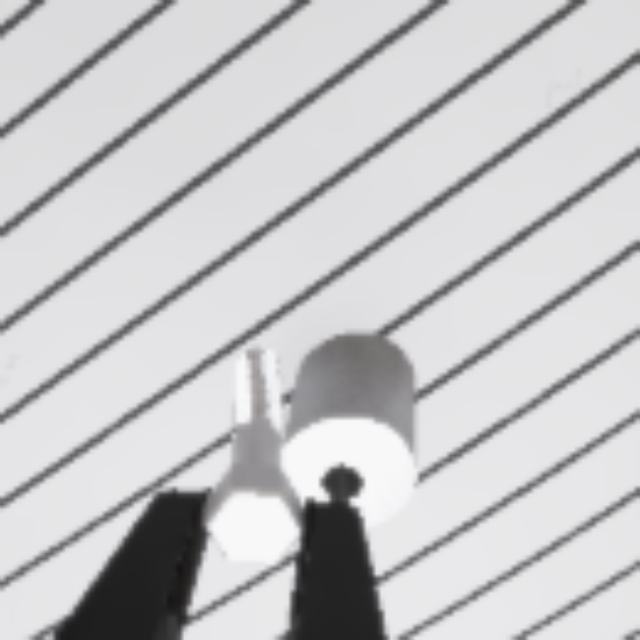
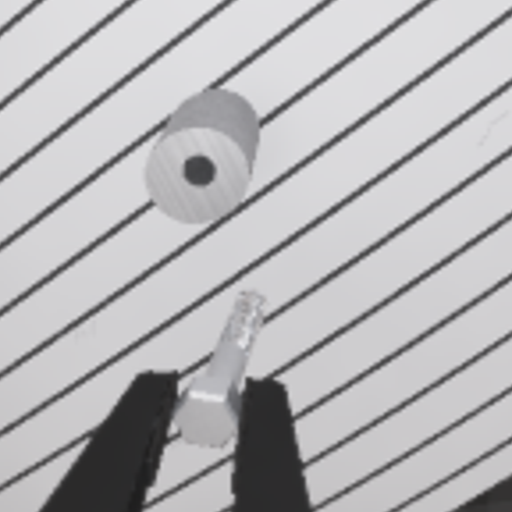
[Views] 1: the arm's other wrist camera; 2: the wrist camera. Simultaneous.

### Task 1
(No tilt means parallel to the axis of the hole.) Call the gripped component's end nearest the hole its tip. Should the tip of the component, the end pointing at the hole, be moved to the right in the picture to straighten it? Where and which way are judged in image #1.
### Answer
Yes
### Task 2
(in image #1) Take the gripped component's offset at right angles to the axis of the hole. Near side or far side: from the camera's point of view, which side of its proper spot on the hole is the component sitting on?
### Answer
Near side
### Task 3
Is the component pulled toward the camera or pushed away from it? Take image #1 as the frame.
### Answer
pulled
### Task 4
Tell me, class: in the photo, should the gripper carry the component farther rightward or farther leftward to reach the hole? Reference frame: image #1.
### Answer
It should carry it farther rightward.
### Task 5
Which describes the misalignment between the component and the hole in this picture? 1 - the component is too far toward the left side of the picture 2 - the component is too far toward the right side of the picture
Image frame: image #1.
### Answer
1
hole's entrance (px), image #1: x=342, y=482
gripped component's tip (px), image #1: x=259, y=365
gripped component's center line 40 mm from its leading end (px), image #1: x=254, y=520
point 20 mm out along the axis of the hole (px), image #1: x=334, y=556
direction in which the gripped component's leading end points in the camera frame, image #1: [-0.08, -0.20, 0.98]
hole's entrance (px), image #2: x=199, y=170
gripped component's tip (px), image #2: x=252, y=302
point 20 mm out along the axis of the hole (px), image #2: x=184, y=208
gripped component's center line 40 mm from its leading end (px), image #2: x=207, y=416
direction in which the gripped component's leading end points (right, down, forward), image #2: [0.11, -0.19, 0.97]
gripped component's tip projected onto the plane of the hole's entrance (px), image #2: x=255, y=282
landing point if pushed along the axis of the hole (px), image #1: x=266, y=339
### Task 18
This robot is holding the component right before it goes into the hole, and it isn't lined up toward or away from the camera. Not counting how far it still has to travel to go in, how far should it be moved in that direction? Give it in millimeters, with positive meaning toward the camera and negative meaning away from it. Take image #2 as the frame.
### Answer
+19.1 mm
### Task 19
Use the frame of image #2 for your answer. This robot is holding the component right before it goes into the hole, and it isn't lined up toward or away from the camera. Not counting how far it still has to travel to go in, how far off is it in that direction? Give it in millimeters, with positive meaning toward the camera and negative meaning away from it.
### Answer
-19.1 mm
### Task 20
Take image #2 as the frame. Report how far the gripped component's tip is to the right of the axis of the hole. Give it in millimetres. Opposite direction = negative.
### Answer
15.7
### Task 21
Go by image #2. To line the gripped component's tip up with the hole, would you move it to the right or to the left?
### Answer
left
